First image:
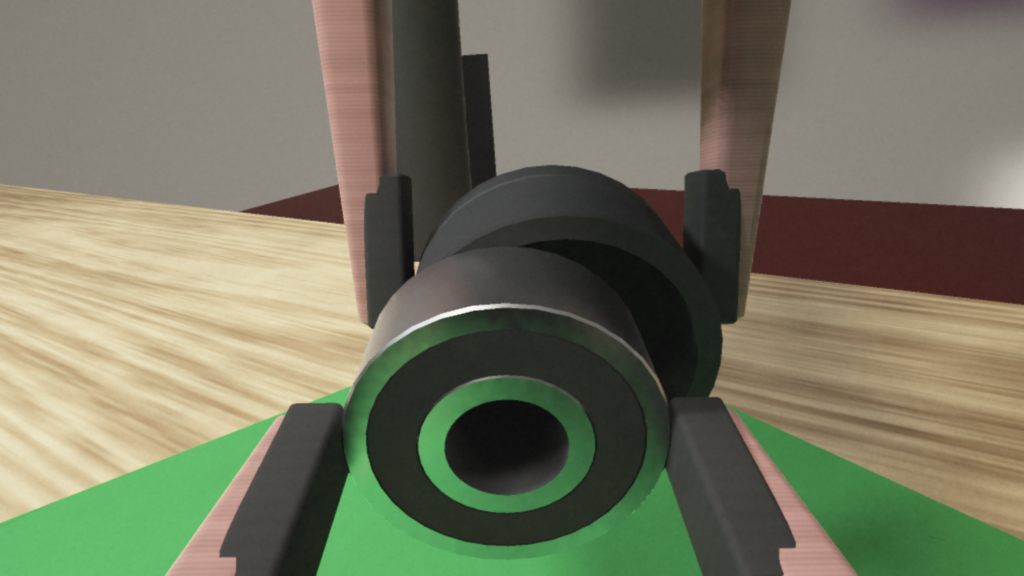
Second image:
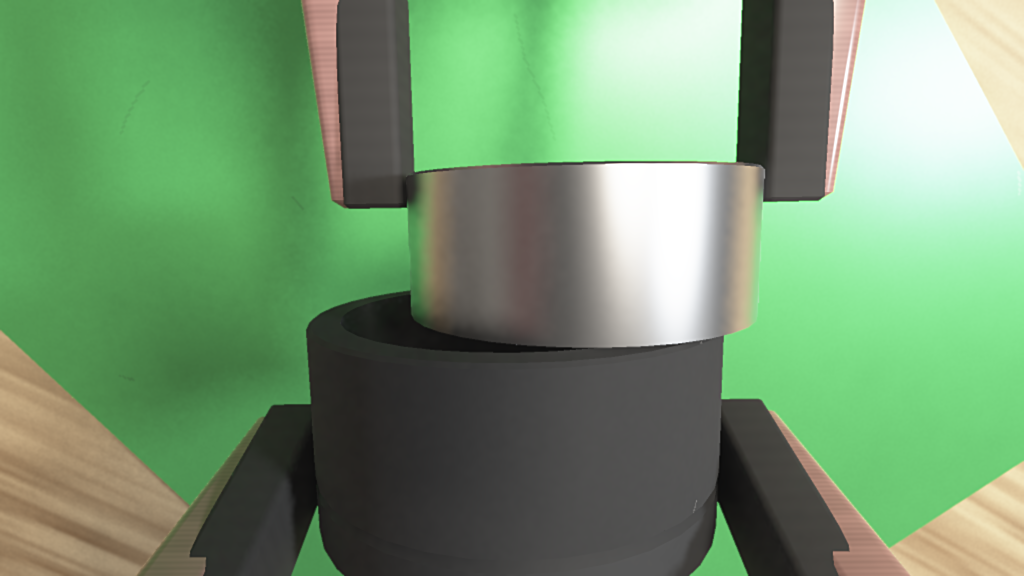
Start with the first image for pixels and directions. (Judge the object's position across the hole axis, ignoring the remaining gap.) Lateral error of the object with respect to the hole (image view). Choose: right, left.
Left

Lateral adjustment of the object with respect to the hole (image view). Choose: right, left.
Right
